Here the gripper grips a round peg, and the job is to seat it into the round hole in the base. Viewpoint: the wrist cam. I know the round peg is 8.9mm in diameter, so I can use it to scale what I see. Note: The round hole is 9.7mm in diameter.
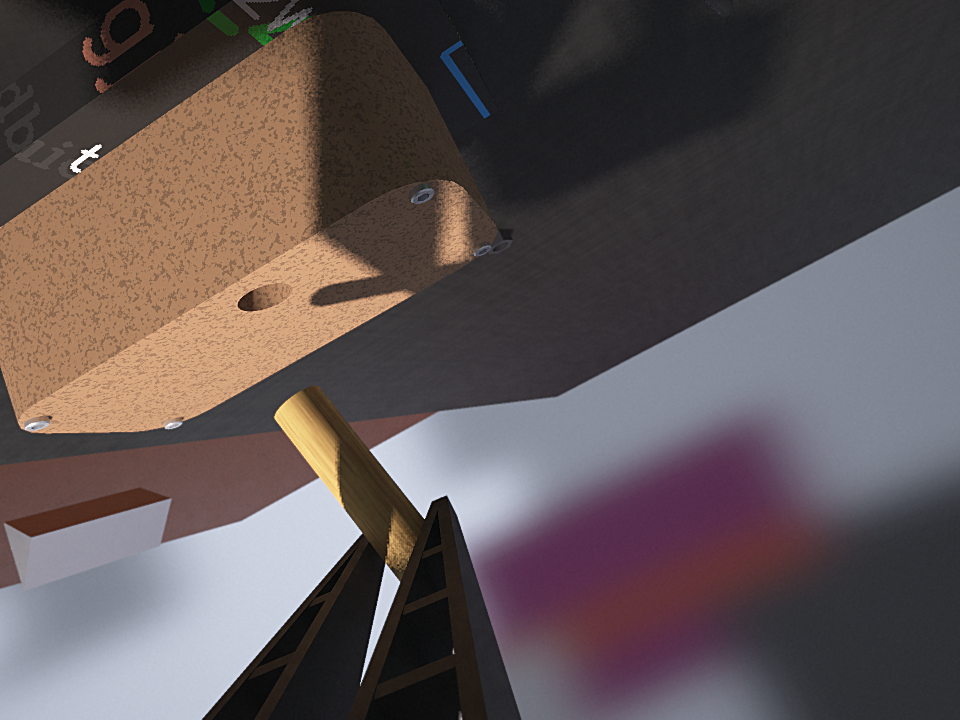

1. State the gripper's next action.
Swing the round peg's rear end 15 degrees left and 5 degrees farther from the camera, pivoting on its tip. Move the round peg 1.7 mm right. Then guide it straight in.
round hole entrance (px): x=265, y=297
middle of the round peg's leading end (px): x=297, y=403
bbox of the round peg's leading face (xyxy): [274, 385, 319, 420]
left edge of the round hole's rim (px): x=237, y=307
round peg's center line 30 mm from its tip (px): x=408, y=545
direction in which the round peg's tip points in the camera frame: [-0.64, -0.74, 0.20]
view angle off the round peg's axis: 71 degrees
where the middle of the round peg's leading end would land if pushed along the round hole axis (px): x=255, y=300
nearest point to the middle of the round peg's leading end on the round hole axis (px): x=307, y=399
